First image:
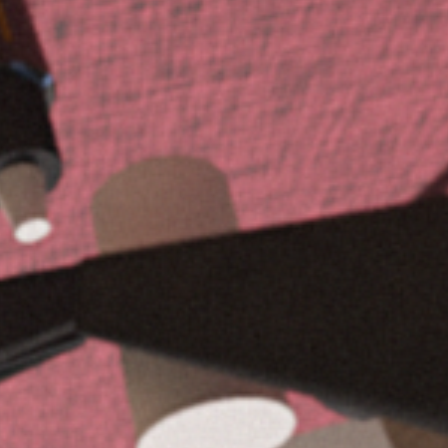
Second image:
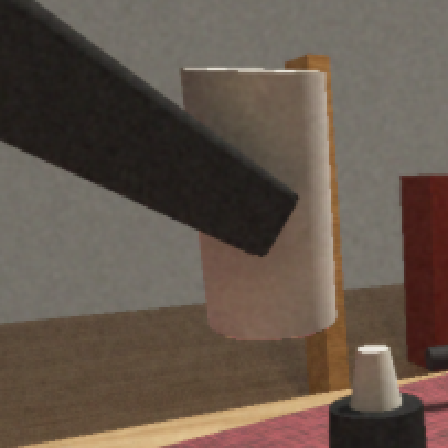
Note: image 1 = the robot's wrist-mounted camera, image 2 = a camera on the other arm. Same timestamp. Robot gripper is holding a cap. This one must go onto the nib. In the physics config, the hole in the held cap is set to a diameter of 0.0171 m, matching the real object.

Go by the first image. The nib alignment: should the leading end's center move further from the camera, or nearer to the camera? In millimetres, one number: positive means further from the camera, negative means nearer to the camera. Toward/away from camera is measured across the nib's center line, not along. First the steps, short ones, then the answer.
The first image: leading end at (158, 197), nib at (33, 230)
The second image: leading end at (273, 320), nib at (373, 348)
Let g be the gap along the axis, d the offset away from the first image's camera, and s the offset to the right in the first image
s ≈ 18.0 mm
In the first image it looks 0.9 mm out along the axis: 0.86 g + 0.5 d - 0.03 s = 0.9
In the second image it looks -15.3 mm across the axis (right is positive): 0.65 d - 0.76 s = -15.3
Solving: g = 3.1 mm, d = -2.5 mm
So: 2.5

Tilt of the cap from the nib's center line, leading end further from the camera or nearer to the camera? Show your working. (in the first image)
If it were straight, the cap would be seen about 60° from end-on
It's seen about 55° from end-on
Its rear end leans 60 - 55 = 5° nearer to the camera, so its leading end points further from the camera
So: Further

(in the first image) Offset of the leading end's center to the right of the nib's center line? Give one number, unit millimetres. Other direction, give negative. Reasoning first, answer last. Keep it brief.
Leading end at (158, 197), nib at (33, 230)
Gap along the axis ≈ 3.1 mm
Pushed straight on, it lands at (152, 179)
Its miss has a component of 129.2 px to the right
Scale that way ≈ 7.17 px/mm
Offset = 129.2 / 7.17 = 18.0 mm
So: 18.0

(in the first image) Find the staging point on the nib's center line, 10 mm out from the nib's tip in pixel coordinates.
(52, 291)

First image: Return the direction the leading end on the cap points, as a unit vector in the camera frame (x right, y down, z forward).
[-0.17, -0.85, 0.50]

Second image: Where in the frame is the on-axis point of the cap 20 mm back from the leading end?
(263, 192)

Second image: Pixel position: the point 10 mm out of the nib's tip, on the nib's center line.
(369, 282)

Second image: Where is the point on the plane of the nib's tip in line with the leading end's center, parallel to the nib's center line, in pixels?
(275, 339)

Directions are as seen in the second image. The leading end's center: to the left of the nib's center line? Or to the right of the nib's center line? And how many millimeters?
14.6 mm left
